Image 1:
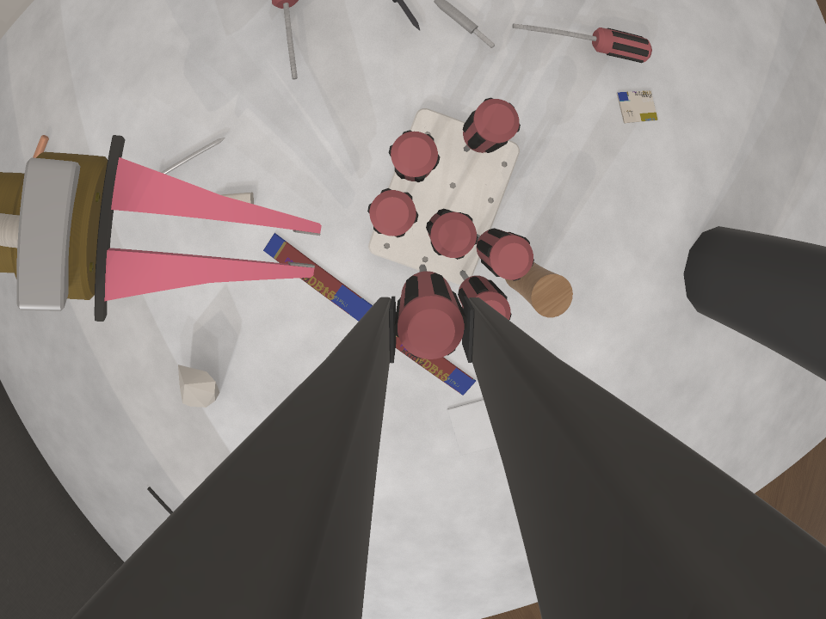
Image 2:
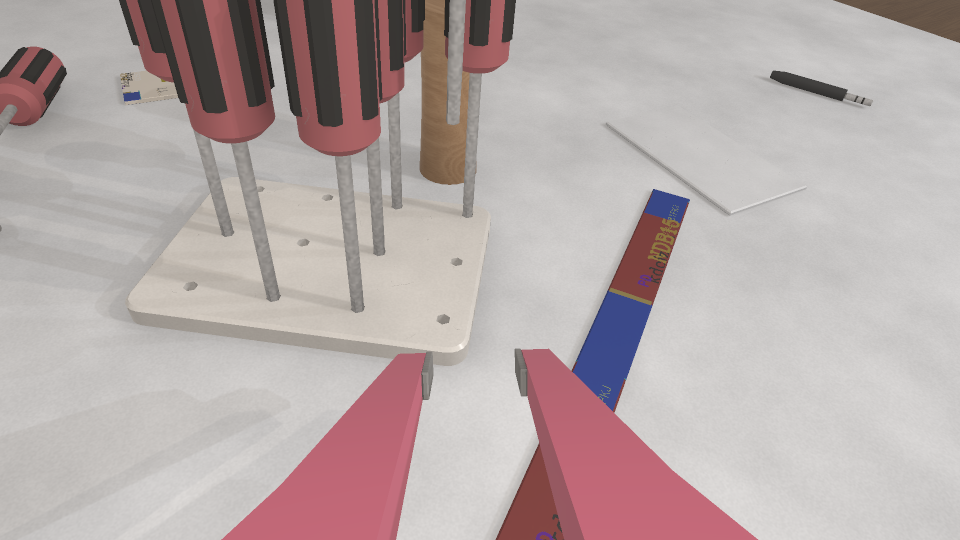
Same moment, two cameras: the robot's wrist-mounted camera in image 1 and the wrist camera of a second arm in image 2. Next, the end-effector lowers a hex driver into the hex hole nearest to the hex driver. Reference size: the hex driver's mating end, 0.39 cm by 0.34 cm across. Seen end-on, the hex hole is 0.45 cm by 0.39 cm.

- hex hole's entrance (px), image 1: (425, 259)
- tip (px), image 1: (422, 267)
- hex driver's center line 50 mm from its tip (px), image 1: (425, 287)
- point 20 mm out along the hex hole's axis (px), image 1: (426, 264)
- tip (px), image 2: (452, 122)
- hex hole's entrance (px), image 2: (456, 261)
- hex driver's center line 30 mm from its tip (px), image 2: (457, 11)
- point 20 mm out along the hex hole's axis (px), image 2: (458, 214)
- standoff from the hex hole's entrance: 54 mm
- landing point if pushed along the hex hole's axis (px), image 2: (447, 268)
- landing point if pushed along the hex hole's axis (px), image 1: (420, 254)

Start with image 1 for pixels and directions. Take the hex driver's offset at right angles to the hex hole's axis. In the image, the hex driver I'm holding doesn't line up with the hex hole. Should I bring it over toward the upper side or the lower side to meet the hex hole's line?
lower

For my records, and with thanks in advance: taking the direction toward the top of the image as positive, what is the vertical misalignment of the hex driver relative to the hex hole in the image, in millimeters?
+4 mm

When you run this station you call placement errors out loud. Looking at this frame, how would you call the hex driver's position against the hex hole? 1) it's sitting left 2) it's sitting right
1

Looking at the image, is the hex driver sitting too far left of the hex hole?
Yes

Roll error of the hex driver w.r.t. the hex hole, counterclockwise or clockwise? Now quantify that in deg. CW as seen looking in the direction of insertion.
Unclear from this view: probably between 15.0° counterclockwise and 45.0° counterclockwise. I'd look again from closer, or from another side.
